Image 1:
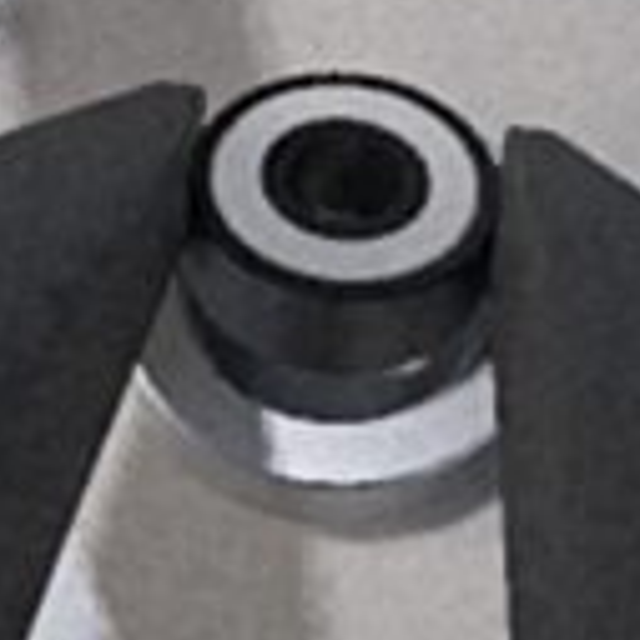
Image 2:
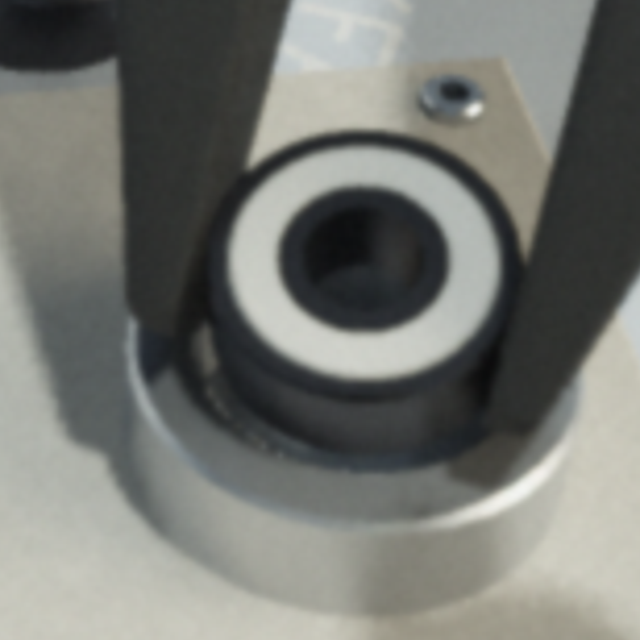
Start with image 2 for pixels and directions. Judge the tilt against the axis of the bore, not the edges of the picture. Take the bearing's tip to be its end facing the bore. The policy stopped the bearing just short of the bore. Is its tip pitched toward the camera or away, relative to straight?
Its tip is pitched away from the camera.
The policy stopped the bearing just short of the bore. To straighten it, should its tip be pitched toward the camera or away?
Its tip should be pitched toward the camera.
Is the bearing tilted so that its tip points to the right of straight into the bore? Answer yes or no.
yes
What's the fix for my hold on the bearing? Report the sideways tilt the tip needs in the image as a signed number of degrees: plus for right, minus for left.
-3.2°
